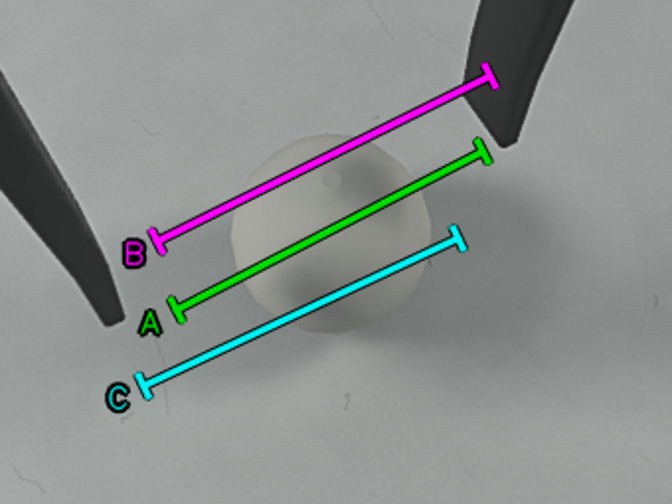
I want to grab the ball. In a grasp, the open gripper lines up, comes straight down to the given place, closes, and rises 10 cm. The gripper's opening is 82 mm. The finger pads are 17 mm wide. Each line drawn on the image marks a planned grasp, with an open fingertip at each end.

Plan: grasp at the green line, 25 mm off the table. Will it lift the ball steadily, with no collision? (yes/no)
yes
